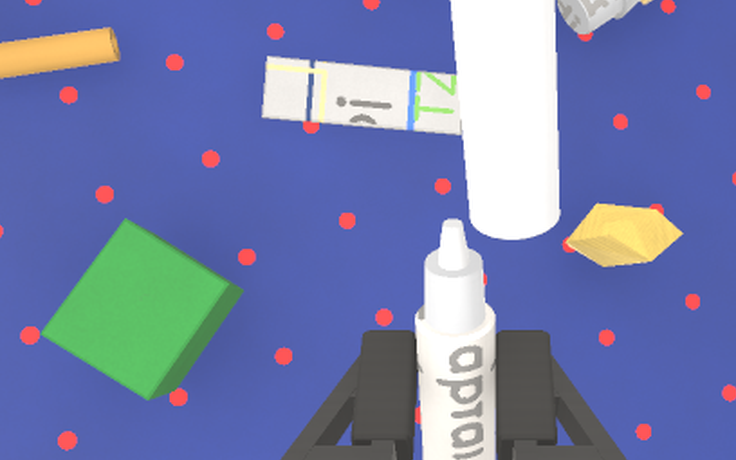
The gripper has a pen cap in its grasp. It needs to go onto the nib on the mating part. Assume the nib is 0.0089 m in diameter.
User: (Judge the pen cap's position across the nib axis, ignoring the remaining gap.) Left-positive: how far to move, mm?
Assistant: 8.3 mm

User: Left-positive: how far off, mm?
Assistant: -8.3 mm

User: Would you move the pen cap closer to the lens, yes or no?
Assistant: No

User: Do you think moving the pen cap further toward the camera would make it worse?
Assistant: Yes

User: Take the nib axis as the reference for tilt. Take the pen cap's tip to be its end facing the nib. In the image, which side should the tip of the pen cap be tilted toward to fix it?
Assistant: Left

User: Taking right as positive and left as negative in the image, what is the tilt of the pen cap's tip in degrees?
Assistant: 4°

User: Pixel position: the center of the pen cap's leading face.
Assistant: (515, 216)

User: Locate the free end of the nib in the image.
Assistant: (452, 223)

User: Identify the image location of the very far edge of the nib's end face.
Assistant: (452, 218)

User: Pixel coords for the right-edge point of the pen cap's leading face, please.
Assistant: (559, 214)

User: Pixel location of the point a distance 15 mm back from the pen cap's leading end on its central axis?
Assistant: (509, 112)

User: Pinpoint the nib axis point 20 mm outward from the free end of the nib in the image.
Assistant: (448, 82)

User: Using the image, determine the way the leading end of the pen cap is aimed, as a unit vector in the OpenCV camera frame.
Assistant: [0.08, 0.85, 0.53]

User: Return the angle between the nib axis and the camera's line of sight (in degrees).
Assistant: 60°

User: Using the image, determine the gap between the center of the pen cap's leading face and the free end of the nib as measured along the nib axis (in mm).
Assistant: 1.7 mm

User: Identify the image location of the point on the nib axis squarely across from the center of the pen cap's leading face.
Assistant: (452, 212)

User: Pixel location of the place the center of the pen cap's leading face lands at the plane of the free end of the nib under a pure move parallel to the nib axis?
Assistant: (514, 228)

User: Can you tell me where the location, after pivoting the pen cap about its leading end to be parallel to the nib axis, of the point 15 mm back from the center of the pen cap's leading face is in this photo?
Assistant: (516, 110)
